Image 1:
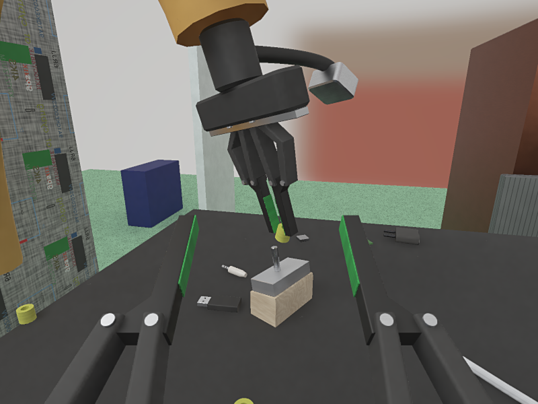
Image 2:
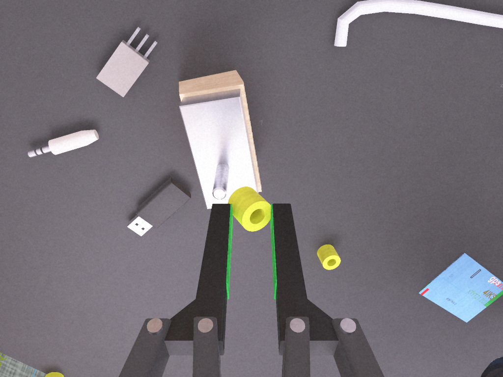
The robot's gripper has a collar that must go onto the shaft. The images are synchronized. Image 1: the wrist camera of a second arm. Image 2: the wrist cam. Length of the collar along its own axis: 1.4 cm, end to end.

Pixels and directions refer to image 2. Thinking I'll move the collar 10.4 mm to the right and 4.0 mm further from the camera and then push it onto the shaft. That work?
Not yet. That move goes the wrong way. Tilt the collar's tail end 29° to the left and 4° further from the camera, pivoting on its leading end. Move the collar 10.4 mm to the left and 4.0 mm further from the camera. Then guide it straight on.
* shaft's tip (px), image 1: (274, 246)
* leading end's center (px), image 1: (282, 238)
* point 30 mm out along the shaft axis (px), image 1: (270, 218)
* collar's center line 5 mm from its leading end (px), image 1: (283, 234)
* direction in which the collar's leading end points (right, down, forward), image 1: [-0.20, 0.83, 0.52]
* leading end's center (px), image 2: (242, 200)
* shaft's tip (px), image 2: (219, 194)
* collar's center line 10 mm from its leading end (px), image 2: (253, 212)
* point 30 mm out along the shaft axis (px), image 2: (213, 235)
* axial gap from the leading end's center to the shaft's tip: 9.7 mm
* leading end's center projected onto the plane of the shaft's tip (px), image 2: (242, 189)
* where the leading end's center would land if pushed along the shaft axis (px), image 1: (283, 247)
